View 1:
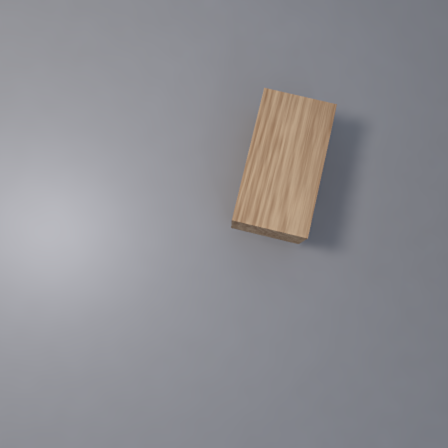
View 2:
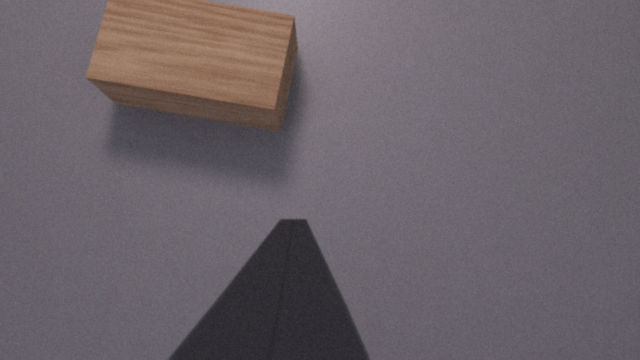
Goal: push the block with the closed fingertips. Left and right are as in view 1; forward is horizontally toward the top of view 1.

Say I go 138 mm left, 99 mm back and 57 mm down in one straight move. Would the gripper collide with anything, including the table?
No.
